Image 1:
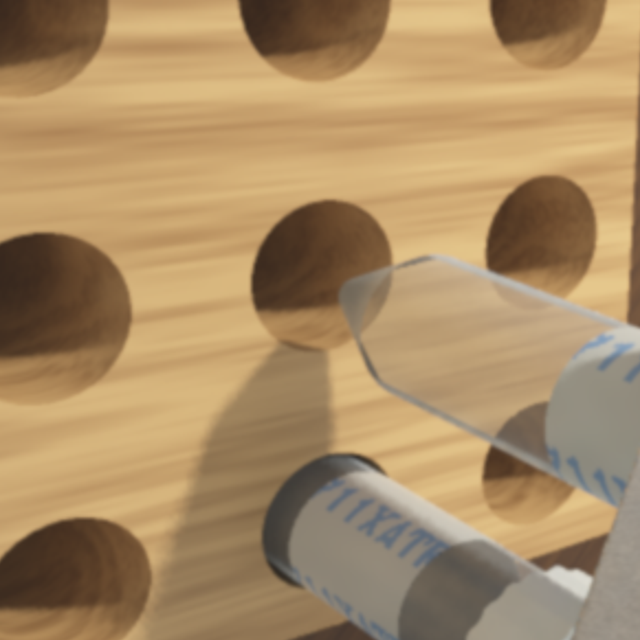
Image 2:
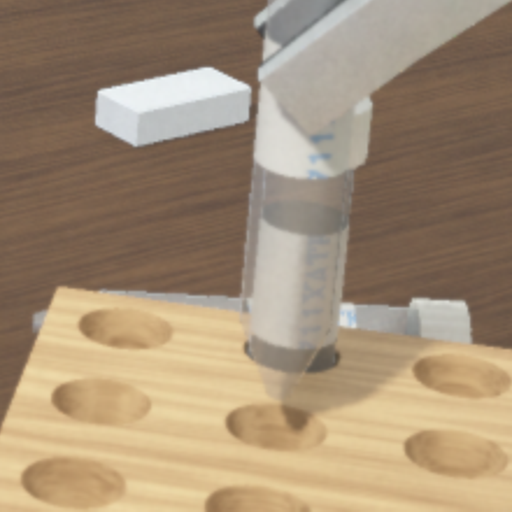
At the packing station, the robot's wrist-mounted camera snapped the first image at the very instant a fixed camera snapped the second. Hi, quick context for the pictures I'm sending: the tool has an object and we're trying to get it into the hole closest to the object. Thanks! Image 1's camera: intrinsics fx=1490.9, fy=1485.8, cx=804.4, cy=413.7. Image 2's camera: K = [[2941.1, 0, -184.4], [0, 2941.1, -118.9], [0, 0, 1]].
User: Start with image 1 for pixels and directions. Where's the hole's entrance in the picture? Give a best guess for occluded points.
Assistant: (324, 276)

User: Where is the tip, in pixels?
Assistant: (354, 295)

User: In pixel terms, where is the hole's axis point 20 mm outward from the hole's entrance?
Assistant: (436, 329)

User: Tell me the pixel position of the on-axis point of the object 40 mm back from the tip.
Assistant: (610, 408)

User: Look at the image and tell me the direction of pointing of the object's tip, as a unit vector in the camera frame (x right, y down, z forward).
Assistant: [-0.73, -0.29, 0.62]

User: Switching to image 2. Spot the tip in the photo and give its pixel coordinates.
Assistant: (278, 394)

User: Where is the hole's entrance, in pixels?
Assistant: (276, 427)

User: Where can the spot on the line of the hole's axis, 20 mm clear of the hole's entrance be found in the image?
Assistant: (287, 311)

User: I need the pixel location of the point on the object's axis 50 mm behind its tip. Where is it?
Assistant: (307, 101)

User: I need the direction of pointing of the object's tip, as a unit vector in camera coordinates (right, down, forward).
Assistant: [-0.04, 0.95, 0.31]

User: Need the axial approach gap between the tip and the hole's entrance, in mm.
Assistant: 5.3 mm

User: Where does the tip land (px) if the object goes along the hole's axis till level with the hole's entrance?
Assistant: (275, 425)

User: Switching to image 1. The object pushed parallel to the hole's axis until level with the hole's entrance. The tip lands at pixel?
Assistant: (326, 282)

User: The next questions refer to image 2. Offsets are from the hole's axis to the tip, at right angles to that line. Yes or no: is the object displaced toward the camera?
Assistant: No

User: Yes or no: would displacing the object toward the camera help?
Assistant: Yes

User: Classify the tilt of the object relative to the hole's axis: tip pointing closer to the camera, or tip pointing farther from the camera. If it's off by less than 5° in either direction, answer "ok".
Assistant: ok

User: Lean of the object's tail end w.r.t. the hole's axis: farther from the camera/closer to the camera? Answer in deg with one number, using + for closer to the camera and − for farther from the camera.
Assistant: +1

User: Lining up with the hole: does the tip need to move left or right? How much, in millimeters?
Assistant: right, 0.2 mm

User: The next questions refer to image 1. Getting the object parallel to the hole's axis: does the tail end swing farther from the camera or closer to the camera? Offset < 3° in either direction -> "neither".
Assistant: neither

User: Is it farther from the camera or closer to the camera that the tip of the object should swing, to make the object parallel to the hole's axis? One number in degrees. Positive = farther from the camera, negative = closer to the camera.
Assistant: -1

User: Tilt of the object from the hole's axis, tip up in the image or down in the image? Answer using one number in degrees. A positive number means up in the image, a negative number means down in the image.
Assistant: -1
